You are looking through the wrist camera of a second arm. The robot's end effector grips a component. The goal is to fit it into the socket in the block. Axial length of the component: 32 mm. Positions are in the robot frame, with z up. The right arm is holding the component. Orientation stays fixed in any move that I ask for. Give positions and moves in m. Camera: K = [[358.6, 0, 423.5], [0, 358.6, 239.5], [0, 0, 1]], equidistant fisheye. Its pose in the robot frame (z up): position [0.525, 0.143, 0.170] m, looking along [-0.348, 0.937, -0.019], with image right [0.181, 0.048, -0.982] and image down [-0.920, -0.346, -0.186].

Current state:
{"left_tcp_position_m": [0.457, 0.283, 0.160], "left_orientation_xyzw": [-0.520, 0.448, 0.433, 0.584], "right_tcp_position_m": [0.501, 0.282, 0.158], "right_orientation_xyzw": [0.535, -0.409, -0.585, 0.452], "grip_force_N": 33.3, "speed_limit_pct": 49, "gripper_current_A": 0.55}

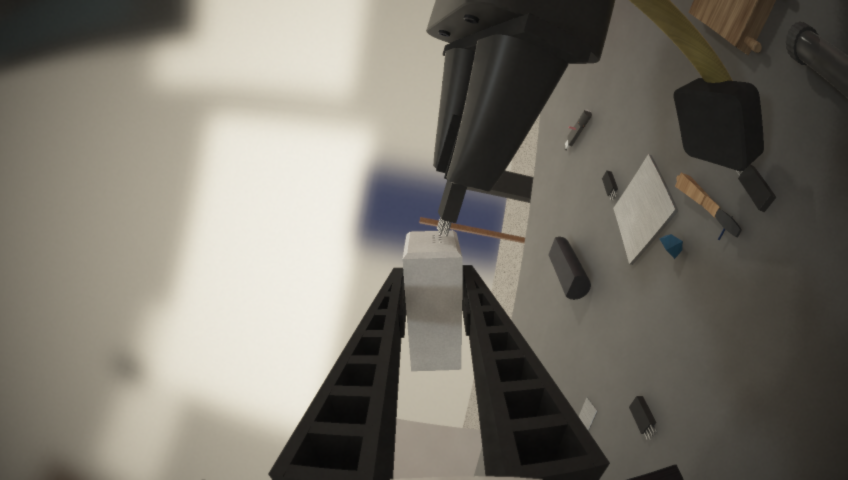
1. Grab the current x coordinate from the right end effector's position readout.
0.501 m

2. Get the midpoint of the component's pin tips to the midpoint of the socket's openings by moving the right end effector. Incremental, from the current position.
[-0.003, 0.000, 0.001]

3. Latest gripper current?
0.55 A
